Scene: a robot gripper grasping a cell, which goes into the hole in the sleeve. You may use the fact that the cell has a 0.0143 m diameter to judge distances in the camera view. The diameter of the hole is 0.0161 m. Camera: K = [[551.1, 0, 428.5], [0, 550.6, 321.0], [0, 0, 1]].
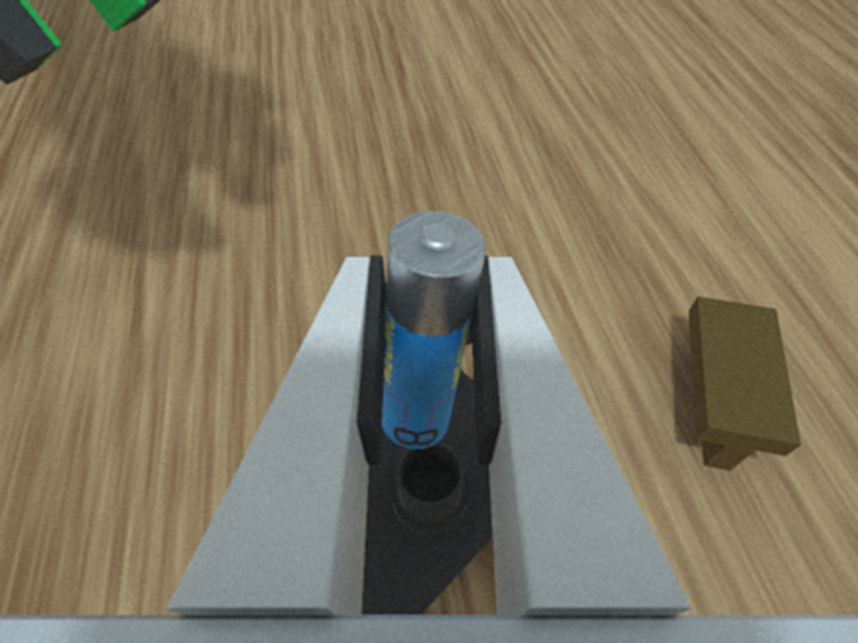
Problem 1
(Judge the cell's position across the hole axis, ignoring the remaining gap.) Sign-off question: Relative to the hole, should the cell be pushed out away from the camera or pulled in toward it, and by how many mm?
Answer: Out away from the camera, 1.9 mm

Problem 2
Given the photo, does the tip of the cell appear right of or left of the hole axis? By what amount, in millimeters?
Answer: left, 3.3 mm

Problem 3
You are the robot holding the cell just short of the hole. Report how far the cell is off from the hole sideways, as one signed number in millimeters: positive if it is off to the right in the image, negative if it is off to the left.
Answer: -3.3 mm

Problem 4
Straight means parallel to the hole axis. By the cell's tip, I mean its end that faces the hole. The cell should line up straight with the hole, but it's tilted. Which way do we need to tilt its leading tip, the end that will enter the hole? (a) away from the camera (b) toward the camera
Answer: a

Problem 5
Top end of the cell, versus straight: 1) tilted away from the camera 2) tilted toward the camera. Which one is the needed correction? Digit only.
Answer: 2

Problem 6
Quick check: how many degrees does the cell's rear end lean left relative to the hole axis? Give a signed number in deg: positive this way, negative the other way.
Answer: -5

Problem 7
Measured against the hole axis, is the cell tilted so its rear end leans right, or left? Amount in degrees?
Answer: right, 5°
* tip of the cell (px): (415, 419)
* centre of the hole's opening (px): (430, 472)
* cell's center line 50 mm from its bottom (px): (437, 240)
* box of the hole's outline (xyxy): [400, 444, 459, 501]
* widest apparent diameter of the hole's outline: 60 px
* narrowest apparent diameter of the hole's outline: 57 px
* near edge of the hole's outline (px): (430, 501)
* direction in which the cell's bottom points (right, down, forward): [-0.08, 0.65, 0.75]
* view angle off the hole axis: 20°
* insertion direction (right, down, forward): [0.00, 0.58, 0.81]
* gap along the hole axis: 36.6 mm
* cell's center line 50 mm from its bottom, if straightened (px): (407, 263)
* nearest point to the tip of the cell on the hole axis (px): (430, 411)
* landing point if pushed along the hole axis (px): (417, 479)
